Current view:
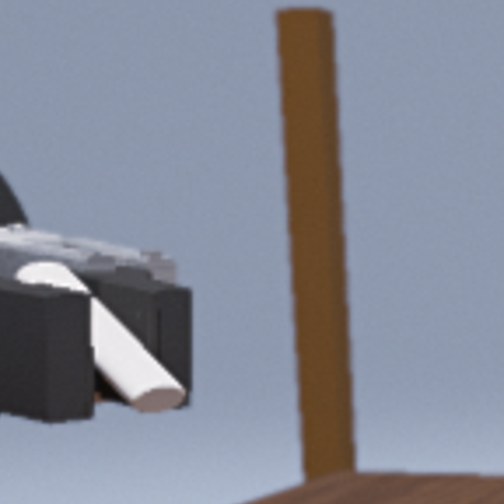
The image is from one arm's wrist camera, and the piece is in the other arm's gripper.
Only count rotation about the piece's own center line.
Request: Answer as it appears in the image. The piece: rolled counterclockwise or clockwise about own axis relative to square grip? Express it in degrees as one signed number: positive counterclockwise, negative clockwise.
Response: -5
